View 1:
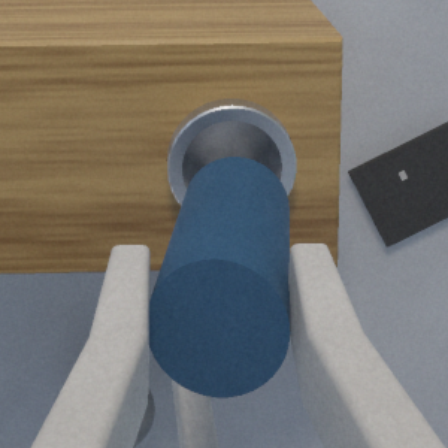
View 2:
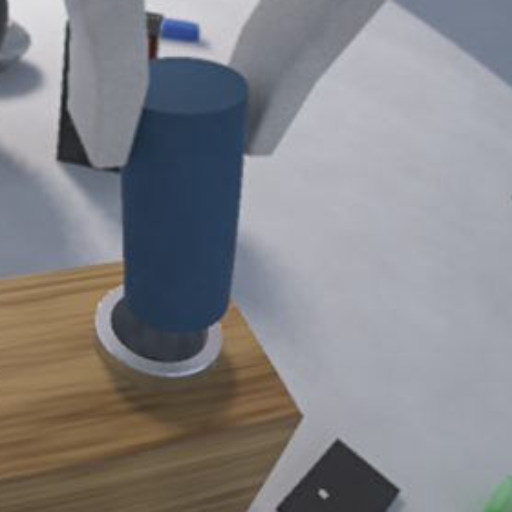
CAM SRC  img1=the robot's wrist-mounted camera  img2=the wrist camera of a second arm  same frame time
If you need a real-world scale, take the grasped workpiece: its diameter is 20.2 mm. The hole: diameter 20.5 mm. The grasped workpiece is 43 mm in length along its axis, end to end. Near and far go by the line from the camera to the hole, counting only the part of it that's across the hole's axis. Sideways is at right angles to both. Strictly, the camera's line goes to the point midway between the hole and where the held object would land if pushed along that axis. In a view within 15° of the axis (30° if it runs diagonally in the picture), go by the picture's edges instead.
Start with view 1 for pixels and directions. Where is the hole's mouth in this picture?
(232, 168)
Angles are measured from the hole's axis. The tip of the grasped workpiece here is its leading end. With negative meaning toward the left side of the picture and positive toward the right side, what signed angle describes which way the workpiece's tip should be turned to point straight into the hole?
-8°
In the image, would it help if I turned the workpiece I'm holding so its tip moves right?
No
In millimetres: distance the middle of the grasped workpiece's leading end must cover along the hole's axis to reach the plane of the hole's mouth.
11 mm
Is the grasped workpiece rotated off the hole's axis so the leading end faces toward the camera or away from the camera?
Away
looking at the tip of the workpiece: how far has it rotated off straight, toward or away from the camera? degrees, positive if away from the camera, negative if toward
+5°
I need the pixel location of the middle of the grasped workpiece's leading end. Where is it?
(236, 208)
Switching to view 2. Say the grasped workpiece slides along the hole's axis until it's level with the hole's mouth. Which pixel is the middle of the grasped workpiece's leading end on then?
(165, 335)
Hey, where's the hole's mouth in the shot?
(160, 324)
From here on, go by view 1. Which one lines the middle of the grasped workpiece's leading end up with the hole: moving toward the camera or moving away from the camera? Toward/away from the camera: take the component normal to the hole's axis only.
Toward
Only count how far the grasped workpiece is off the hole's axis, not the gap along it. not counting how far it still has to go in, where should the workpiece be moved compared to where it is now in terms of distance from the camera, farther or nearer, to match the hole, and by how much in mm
nearer, 3 mm
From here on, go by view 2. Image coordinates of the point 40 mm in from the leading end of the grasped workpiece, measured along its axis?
(182, 101)
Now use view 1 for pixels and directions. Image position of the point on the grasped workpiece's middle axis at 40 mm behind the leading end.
(219, 316)
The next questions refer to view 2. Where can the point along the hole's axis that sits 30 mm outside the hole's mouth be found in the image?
(190, 203)
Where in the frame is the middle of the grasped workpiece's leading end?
(176, 294)
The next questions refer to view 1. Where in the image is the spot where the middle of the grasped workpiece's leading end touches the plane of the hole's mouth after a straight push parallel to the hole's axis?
(231, 183)
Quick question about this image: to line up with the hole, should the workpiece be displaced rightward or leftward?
It should be displaced rightward.
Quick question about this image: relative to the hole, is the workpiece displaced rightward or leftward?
It's displaced leftward.
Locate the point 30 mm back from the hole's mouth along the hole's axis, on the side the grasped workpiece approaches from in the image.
(246, 240)
